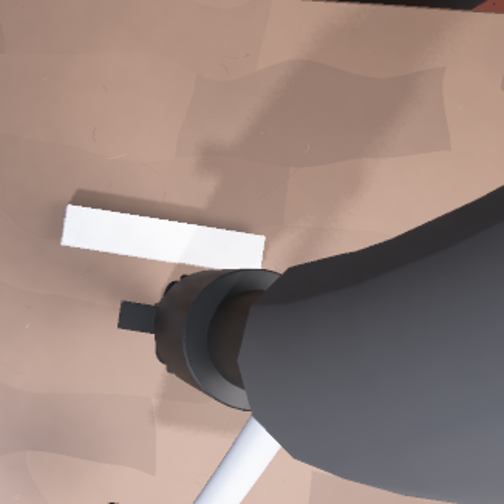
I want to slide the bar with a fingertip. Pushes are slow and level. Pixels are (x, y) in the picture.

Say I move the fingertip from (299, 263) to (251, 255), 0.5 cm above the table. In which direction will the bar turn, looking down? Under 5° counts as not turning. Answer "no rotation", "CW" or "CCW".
no rotation
